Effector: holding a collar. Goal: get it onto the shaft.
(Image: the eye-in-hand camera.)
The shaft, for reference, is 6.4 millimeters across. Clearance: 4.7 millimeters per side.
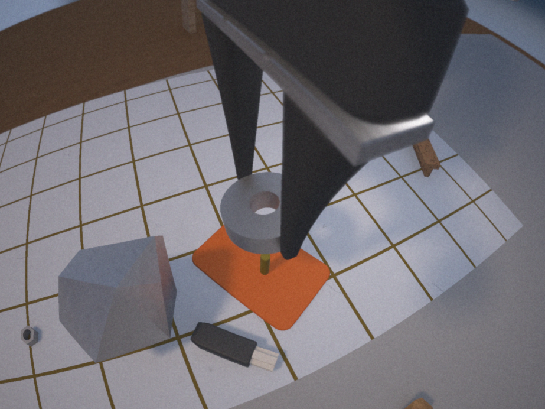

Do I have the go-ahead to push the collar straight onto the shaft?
Not yet. Swing the collar's back end 7° right and 3° to the near side, pivoting on its bottom. Then slide it straight on.
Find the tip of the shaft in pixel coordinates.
[265, 256]
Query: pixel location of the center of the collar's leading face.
[266, 218]
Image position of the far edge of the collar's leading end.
[268, 188]
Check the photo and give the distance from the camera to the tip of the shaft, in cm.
20.5 cm
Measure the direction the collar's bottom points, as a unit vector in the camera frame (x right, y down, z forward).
[0.04, 0.70, 0.71]
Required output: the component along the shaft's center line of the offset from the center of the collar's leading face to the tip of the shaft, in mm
43.0 mm
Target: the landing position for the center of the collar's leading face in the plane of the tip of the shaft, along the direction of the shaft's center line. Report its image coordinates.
[264, 256]
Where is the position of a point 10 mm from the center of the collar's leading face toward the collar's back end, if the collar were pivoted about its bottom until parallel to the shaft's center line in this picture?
[267, 207]
